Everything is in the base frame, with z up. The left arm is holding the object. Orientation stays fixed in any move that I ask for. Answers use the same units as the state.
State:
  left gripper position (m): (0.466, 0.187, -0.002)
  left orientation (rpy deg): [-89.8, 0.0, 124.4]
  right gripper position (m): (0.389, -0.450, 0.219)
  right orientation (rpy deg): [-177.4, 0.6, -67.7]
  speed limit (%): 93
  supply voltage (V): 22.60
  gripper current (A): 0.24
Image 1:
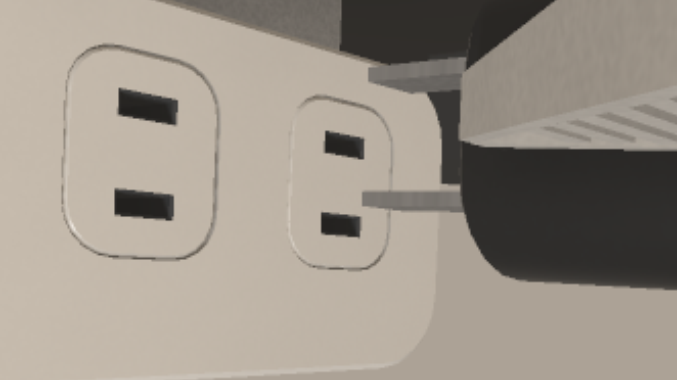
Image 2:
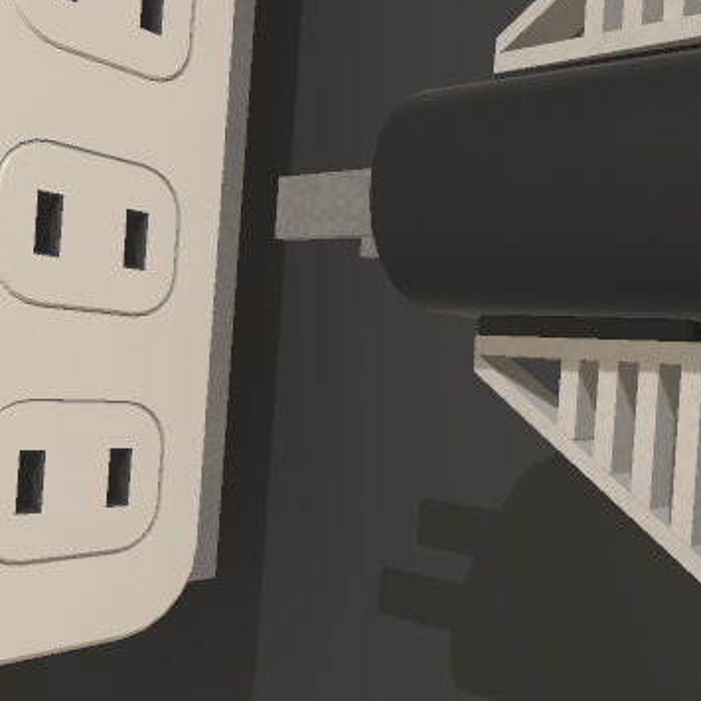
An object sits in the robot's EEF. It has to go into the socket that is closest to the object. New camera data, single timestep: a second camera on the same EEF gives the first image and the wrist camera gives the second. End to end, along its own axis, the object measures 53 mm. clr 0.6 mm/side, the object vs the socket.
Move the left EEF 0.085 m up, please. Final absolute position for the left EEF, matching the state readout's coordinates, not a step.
(0.466, 0.187, 0.083)

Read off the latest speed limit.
93%
